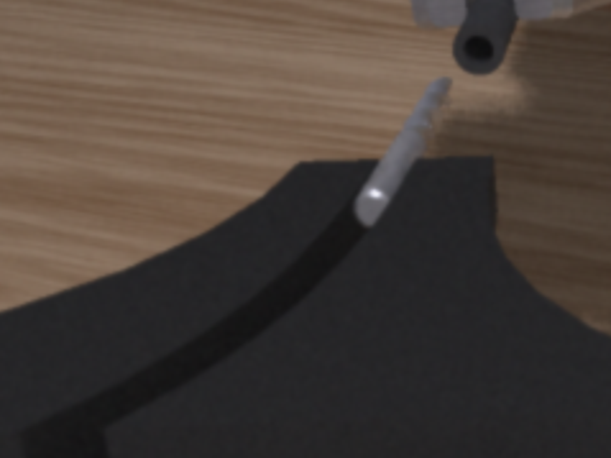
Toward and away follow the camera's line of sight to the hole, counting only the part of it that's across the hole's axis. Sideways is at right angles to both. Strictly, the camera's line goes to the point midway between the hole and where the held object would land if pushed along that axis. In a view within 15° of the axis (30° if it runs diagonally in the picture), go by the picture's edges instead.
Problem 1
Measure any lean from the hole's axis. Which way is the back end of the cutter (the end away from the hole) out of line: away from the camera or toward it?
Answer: Toward it

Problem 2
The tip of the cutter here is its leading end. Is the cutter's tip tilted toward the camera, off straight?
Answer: No.

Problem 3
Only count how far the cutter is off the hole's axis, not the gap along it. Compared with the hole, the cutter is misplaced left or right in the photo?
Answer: Left

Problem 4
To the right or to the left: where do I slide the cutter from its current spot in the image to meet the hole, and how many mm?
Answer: To the right, 2 mm

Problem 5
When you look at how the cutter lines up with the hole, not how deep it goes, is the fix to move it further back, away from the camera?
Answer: No

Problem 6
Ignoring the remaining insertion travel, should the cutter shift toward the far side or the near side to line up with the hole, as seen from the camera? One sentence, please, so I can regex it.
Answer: It should shift toward the near side.
